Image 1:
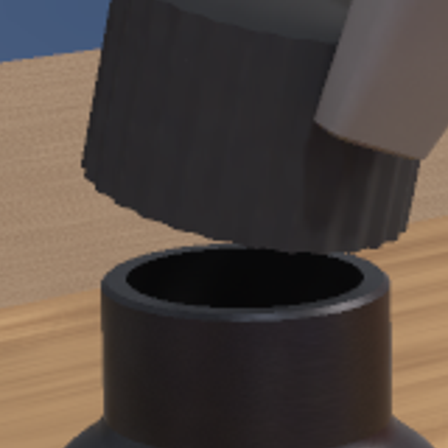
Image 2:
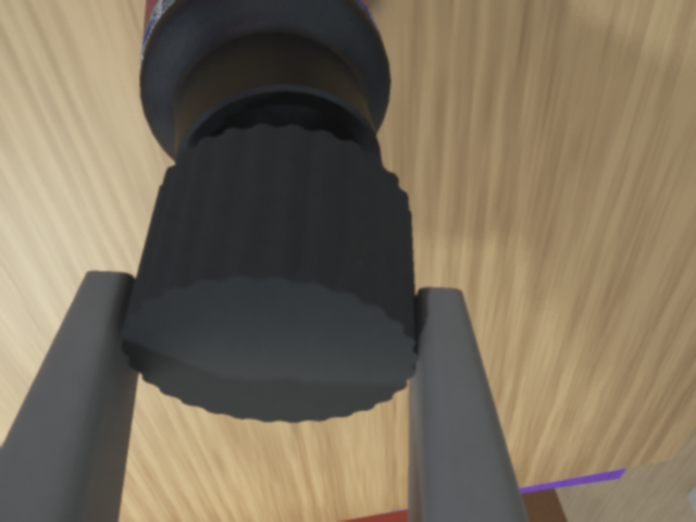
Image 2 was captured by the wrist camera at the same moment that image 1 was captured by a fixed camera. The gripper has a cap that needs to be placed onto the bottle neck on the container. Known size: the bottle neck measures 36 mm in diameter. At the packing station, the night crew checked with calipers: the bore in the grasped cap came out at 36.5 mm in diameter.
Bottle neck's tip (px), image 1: [244, 276]
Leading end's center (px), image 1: [243, 192]
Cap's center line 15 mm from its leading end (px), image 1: [265, 78]
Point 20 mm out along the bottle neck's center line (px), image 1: [241, 119]
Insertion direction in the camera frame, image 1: [0.04, 0.98, 0.18]
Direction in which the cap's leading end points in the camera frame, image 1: [-0.15, 0.95, 0.27]
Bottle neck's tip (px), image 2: [281, 178]
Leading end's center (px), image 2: [285, 219]
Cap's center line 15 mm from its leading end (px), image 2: [278, 296]
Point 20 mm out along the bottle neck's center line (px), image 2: [293, 260]
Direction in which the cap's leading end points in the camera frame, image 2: [0.02, -0.80, 0.61]
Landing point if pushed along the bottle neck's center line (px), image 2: [279, 177]
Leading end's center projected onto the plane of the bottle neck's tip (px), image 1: [245, 277]
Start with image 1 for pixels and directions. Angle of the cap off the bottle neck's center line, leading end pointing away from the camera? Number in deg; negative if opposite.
5
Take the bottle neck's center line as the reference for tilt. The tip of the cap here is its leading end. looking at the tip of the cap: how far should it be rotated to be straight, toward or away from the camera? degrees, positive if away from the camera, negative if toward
-5°
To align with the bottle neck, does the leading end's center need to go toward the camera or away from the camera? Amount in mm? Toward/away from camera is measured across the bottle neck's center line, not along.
0 mm
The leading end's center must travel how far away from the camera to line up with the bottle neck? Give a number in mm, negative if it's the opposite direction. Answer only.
0
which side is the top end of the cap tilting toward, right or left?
right
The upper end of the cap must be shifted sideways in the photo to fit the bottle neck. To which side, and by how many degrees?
Left, 11°
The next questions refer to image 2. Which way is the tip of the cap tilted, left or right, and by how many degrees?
Right, 11 degrees
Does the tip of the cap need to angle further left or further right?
Further left
